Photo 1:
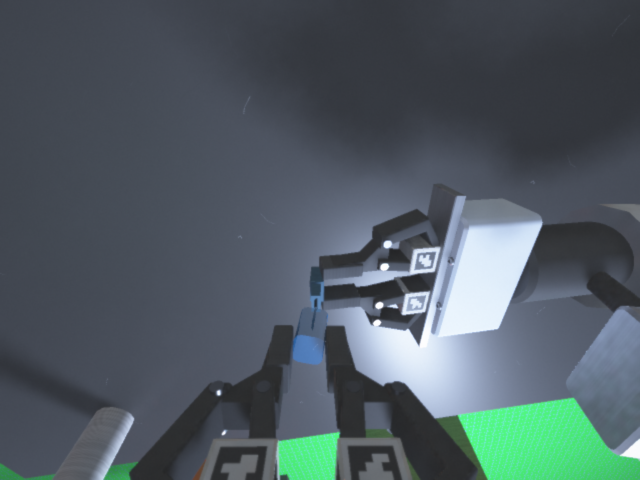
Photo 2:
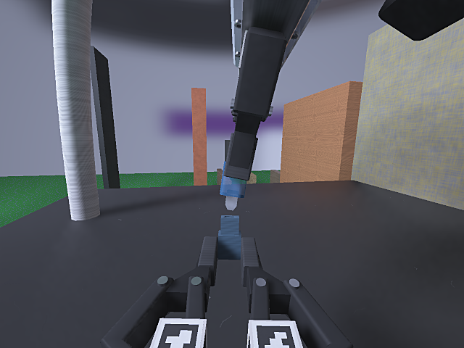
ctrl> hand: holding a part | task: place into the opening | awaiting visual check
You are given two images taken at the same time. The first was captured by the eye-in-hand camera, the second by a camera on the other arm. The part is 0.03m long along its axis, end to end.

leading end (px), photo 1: (315, 309)
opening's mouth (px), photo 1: (315, 303)
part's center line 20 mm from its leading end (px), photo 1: (311, 334)
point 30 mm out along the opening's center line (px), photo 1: (312, 347)
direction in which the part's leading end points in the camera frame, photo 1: [0.09, -0.36, 0.93]
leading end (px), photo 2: (230, 210)
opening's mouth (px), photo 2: (230, 216)
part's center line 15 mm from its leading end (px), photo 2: (233, 186)
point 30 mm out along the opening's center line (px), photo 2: (231, 169)
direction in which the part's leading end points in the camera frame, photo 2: [-0.14, 0.99, 0.05]
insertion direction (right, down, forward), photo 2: [-0.02, 0.99, 0.11]
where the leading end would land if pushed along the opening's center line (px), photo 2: (230, 216)
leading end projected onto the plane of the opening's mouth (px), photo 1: (315, 303)
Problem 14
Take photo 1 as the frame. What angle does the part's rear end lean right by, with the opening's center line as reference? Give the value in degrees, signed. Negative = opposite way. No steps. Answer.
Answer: -4
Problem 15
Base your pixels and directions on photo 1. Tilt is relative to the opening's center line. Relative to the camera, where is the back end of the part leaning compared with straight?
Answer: Toward the camera
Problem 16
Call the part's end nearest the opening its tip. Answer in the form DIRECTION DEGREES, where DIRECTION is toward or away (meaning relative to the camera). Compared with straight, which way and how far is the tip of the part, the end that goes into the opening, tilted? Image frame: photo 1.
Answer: away 6
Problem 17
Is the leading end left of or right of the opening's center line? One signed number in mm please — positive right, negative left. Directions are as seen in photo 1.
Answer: 0.0
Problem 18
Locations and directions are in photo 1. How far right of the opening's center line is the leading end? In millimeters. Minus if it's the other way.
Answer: 0.0
